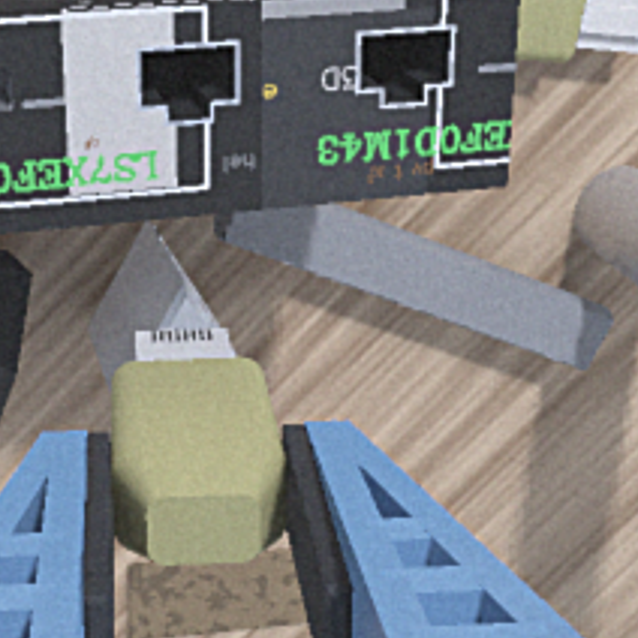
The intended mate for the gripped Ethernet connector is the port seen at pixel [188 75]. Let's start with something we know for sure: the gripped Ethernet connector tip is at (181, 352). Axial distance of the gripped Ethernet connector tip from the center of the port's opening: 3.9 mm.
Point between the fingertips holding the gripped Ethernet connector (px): (196, 470)
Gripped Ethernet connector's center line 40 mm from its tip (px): (201, 516)
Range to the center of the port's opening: 16.7 cm
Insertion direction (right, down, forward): [-0.19, -0.34, 0.92]
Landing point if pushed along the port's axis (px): (175, 339)

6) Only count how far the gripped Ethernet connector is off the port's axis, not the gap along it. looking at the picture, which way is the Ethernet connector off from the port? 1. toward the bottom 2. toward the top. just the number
1

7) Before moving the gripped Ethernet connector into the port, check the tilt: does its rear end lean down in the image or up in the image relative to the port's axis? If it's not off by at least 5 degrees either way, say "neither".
neither
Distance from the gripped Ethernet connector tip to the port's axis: 35 mm
